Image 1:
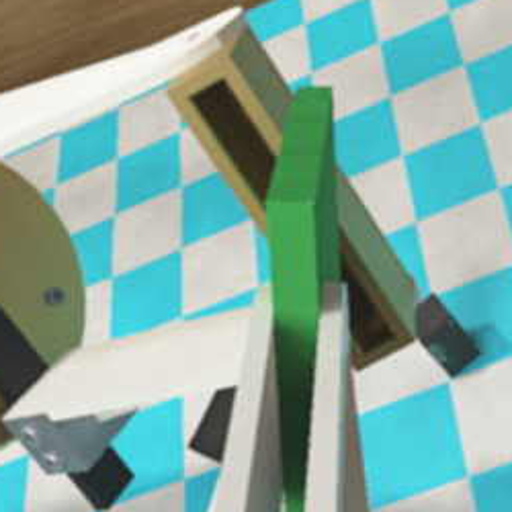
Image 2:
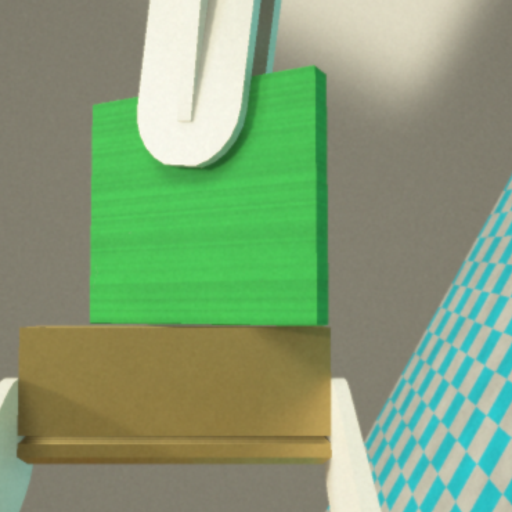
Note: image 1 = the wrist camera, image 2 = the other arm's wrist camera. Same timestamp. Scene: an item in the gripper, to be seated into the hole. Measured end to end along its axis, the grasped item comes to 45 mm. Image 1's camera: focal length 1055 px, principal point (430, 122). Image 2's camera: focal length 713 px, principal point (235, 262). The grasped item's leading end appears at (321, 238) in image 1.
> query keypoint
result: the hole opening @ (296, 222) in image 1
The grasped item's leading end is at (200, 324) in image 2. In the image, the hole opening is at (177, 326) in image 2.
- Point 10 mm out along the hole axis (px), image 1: (290, 250)
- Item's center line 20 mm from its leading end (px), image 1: (313, 299)
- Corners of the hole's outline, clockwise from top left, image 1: (189, 98), (223, 79), (393, 336), (362, 353)
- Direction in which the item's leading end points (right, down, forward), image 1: [-0.04, -0.31, 0.95]
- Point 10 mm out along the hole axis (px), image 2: (177, 272)
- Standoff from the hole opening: 0.4 mm
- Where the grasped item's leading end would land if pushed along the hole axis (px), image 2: (200, 326)
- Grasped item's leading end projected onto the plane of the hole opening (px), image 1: (321, 237)
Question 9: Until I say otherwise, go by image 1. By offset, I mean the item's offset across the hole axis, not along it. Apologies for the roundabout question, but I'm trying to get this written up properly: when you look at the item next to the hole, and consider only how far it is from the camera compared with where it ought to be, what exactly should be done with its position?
Move it closer to the camera
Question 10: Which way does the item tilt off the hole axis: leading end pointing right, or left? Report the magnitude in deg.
0°
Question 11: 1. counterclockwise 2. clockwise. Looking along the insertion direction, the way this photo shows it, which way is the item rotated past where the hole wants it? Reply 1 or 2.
2
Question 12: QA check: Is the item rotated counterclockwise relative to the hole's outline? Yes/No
No
